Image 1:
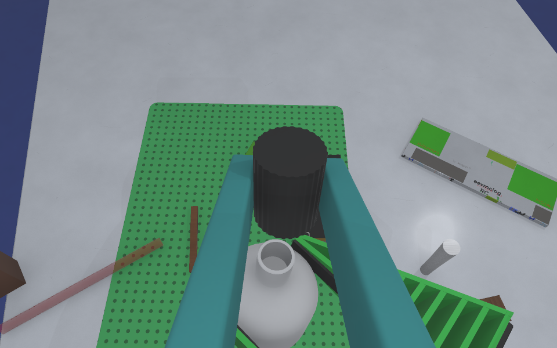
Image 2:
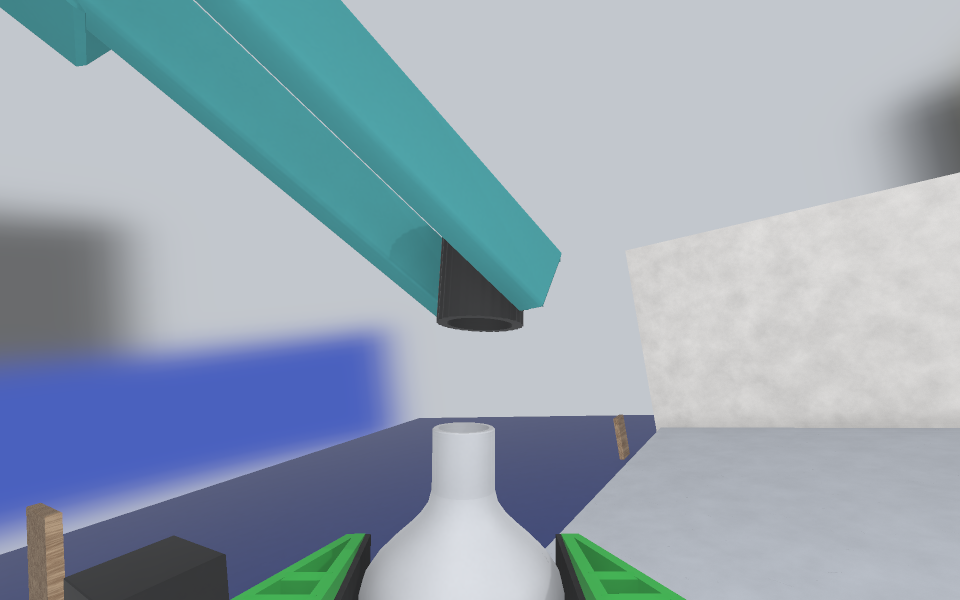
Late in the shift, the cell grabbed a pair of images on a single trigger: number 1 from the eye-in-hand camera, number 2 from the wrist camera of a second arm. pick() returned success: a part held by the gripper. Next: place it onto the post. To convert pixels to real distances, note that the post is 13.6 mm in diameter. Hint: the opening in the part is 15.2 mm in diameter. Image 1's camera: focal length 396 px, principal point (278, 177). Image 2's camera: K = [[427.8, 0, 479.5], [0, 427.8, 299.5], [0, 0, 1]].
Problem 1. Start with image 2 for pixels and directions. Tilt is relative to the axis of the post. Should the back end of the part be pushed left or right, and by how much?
Left, 2.3°

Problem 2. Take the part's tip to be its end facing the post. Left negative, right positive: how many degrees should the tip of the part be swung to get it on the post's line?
2.3°

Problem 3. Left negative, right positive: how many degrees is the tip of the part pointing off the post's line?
-2.3°

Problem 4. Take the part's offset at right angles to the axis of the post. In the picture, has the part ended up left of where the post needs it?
No

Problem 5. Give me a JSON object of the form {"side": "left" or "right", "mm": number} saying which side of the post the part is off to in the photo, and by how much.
{"side": "right", "mm": 3.4}

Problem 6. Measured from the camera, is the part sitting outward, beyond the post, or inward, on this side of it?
Outward

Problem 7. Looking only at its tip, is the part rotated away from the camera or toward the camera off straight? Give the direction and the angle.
Toward the camera, 7.3°

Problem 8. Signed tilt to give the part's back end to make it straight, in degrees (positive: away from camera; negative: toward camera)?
-7.3°
